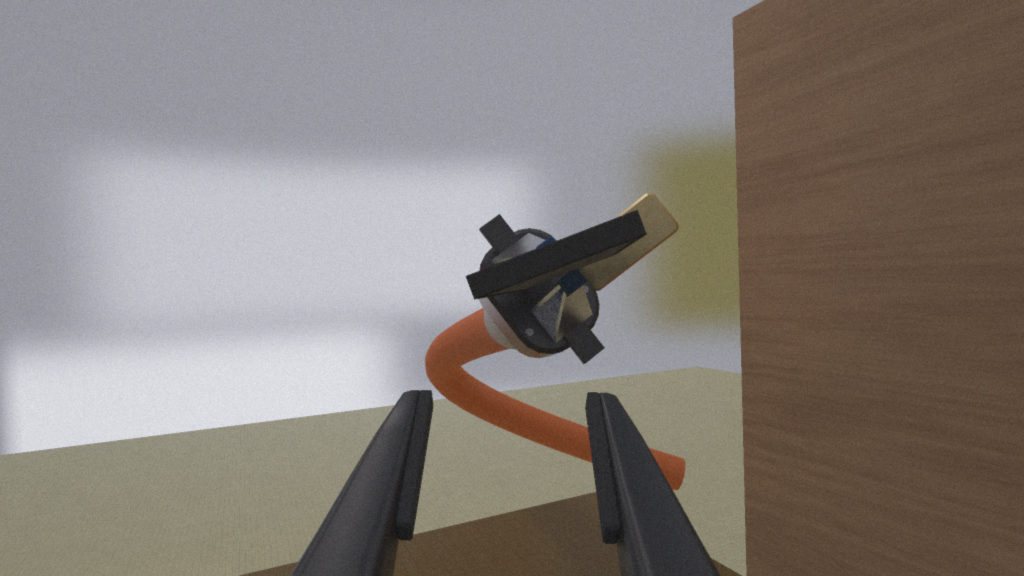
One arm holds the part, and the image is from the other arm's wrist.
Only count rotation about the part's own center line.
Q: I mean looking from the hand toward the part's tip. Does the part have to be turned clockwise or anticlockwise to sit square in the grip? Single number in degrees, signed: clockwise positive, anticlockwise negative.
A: 17

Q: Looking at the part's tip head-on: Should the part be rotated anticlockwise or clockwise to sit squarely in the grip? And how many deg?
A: 17° anticlockwise
